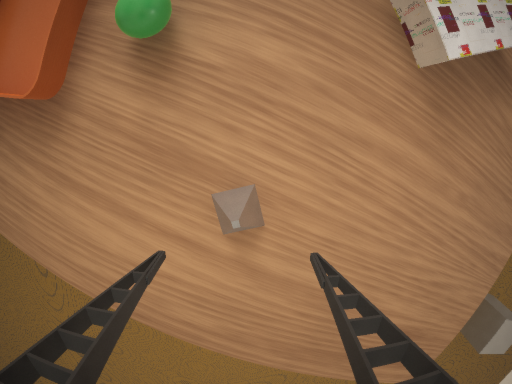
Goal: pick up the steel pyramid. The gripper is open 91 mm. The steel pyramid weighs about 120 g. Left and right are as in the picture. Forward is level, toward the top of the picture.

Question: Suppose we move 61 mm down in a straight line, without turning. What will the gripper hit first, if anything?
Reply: The table
